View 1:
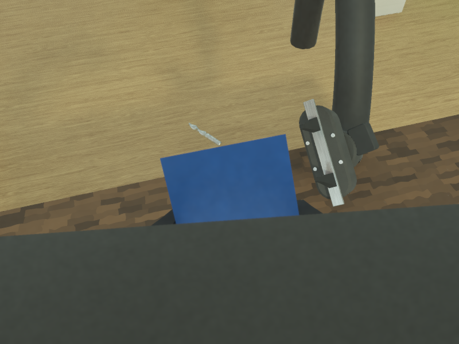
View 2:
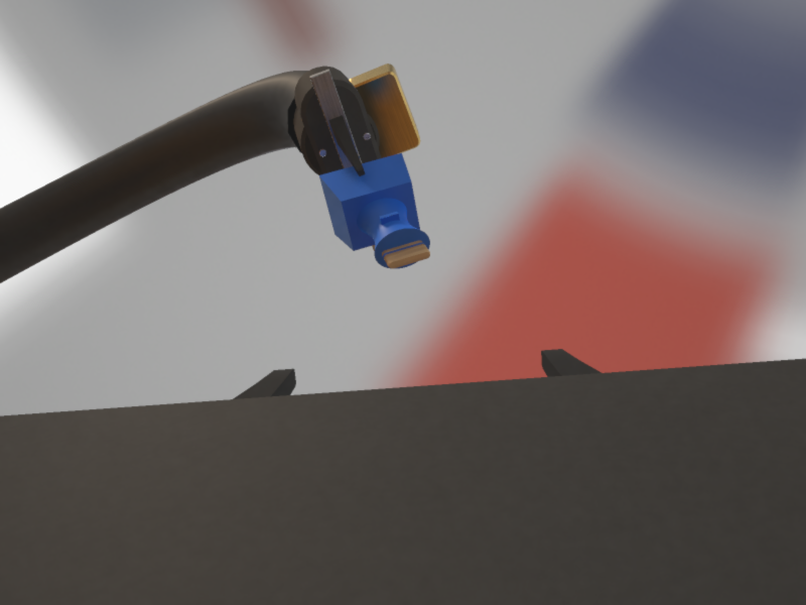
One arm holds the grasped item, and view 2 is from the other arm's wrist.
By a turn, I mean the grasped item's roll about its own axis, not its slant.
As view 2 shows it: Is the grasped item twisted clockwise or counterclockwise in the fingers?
Clockwise
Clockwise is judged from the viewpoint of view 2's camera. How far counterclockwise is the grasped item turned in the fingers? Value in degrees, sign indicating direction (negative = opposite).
-6
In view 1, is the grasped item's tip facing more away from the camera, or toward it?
Away
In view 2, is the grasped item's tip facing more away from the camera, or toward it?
Toward
